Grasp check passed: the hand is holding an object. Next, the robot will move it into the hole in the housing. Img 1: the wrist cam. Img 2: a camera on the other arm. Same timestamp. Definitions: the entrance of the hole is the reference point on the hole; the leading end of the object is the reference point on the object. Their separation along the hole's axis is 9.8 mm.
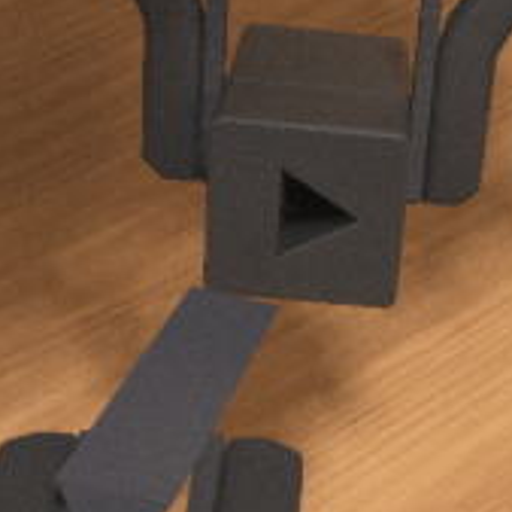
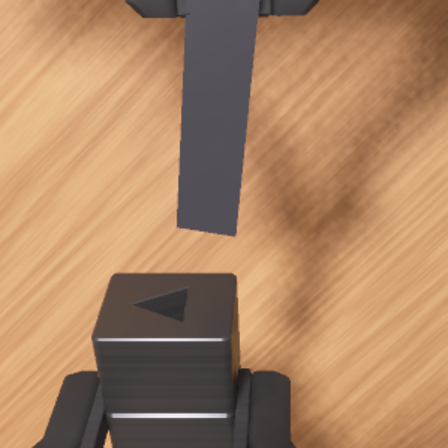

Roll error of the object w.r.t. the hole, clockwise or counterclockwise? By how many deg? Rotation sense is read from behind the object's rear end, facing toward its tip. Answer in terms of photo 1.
25° counterclockwise
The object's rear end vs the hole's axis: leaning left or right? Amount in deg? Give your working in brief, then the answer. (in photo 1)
Tip at (232, 320)
30 mm back along its center line: (161, 437)
If it were straight, that would be at (203, 452)
The difference has a component of 44.0 px left
At about 11.21 px/mm, that's 44.0 / 11.21 = 3.9 mm
Its rear end leans asin(3.9 / 30) = 7° that way, so its tip points right
So: 7° left
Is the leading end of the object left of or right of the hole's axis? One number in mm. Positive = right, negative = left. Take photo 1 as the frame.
-5.7
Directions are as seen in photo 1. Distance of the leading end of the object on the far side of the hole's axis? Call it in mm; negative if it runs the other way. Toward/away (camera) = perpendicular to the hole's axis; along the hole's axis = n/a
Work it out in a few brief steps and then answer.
Photo 1: tip at (232, 320), hole at (305, 217)
Photo 2: tip at (209, 223), hole at (167, 303)
Let g be the gap along the axis, d the offset away from photo 1's camera, and s the offset to the right in photo 1
s ≈ -5.7 mm
In photo 1 it looks 11.8 mm out along the axis: 0.34 g + 0.94 d + 0.04 s = 11.8
In photo 2 it looks 12.2 mm out along the axis: 0.84 g + 0.52 d + 0.15 s = 12.2
Solving: g = 9.8 mm, d = 9.2 mm
So: 9.2
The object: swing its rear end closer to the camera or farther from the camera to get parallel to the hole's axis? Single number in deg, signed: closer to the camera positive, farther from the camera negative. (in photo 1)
-1
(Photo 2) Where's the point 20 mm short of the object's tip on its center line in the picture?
(217, 104)
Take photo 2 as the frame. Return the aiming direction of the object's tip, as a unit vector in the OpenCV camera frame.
[-0.13, 0.75, 0.65]
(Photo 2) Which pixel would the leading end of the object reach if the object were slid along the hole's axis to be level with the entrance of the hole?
(212, 275)
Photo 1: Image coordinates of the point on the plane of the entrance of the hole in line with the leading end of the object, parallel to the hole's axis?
(240, 285)
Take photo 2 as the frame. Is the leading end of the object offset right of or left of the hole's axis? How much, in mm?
7.9 mm right
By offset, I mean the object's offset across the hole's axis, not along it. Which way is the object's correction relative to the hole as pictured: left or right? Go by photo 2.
Left
